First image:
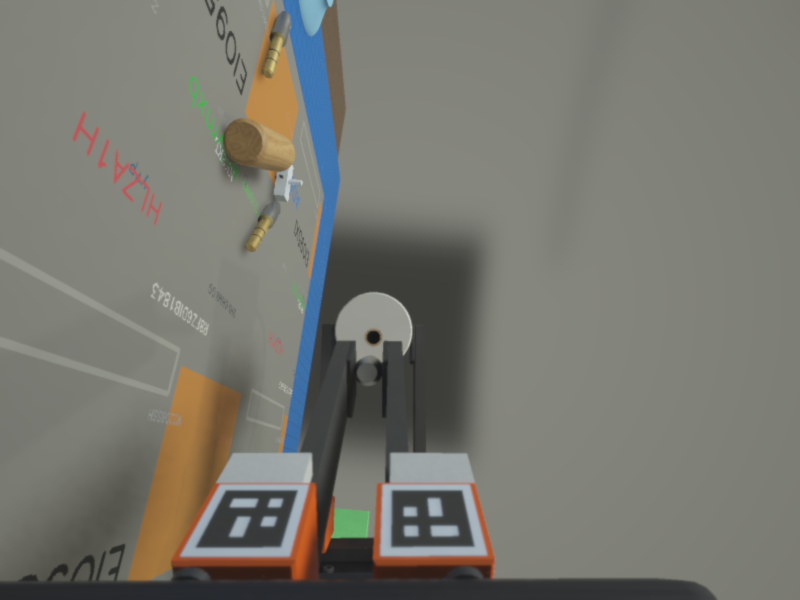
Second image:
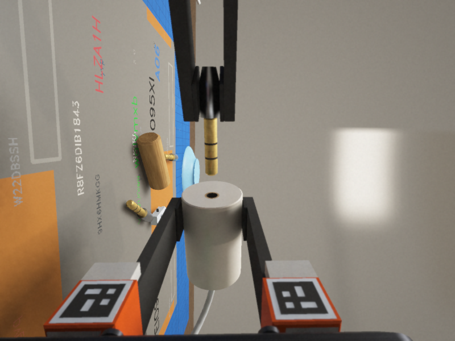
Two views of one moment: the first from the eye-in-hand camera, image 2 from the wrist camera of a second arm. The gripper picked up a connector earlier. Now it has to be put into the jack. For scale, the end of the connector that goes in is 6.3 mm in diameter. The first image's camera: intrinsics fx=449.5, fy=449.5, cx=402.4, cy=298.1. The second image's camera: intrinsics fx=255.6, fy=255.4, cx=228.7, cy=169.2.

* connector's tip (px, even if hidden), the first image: (373, 364)
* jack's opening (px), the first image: (373, 337)
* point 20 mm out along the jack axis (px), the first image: (371, 337)
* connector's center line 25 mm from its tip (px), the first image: (370, 368)
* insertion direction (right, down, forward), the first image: [-0.03, 0.09, 1.00]
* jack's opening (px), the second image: (212, 195)
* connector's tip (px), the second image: (211, 174)
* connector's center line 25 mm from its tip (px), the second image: (210, 126)
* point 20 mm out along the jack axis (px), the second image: (211, 163)
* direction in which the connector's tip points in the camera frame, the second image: [0.00, 0.93, 0.36]
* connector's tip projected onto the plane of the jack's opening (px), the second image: (212, 205)
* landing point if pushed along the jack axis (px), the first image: (374, 362)
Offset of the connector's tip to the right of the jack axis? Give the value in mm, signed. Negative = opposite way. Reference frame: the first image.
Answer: 0.6
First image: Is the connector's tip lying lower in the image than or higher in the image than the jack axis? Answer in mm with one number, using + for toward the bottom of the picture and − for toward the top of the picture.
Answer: 12.1
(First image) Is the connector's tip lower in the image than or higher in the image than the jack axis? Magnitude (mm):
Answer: 12.1 mm lower
